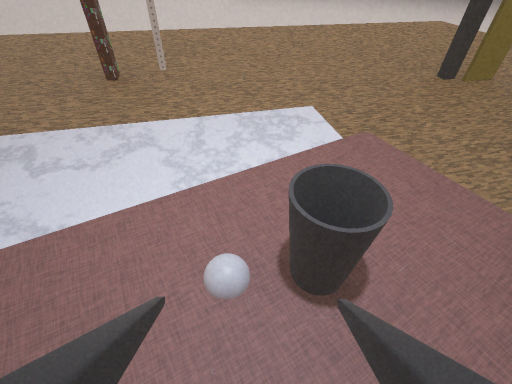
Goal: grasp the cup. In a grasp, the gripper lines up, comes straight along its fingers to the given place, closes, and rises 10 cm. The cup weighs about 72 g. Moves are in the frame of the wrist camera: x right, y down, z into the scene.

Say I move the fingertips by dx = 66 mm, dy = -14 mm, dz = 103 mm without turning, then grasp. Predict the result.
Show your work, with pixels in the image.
Open fingertips: (281, 237) and (378, 238)
Their height above the table: 56 mm
Way in: clear.
The fingers overlap it by 44 mm from their tips.
Width at the pads: 65 mm
Once gripped, the pads press on it about 10° from head-on.
Weight: about 72 g
Center of mass: (325, 238)
The pads can hold that.
Answer: It's held firmly, and lifts cleanly.

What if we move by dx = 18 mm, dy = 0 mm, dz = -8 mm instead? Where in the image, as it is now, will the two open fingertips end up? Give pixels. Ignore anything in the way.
(199, 306) and (382, 309)

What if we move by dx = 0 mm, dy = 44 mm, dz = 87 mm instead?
(201, 311) and (305, 312)

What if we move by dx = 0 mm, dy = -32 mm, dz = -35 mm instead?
(132, 249) and (366, 253)
